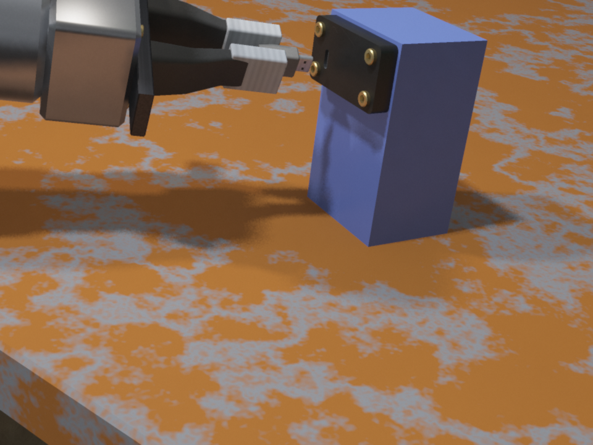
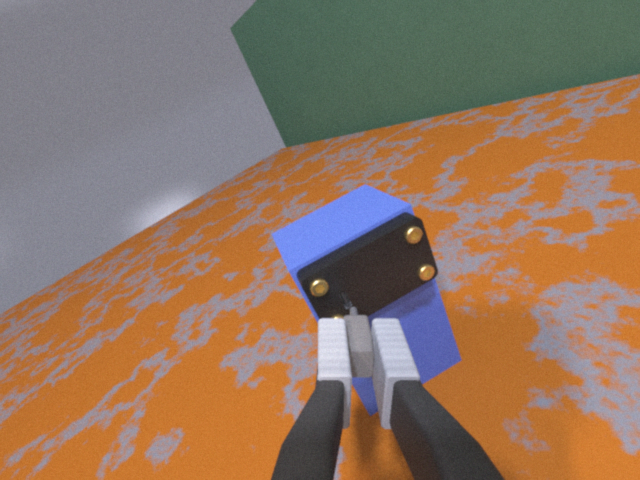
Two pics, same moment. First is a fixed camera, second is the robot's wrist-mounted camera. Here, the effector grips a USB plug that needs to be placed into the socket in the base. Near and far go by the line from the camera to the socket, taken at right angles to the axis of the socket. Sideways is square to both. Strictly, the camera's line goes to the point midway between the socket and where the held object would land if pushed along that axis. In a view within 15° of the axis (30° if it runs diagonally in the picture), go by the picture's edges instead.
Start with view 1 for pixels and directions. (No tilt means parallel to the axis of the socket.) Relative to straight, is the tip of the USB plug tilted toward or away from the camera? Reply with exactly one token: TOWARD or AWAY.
TOWARD

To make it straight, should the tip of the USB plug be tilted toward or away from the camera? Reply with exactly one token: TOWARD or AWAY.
AWAY

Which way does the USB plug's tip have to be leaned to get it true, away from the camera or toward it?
Away

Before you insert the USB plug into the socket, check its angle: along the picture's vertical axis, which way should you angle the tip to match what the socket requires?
Up

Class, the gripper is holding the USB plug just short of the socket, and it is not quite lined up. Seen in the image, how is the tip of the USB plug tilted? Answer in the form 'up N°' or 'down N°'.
down 10°

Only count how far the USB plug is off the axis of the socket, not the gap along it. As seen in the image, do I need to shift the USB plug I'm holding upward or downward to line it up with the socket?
upward

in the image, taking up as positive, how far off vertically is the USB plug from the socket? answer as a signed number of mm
-2.1 mm

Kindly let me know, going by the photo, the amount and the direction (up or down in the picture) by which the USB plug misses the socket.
Down, 2.1 mm

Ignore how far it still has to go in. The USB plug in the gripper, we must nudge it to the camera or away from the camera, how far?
To the camera, 1.6 mm.

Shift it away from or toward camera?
Toward
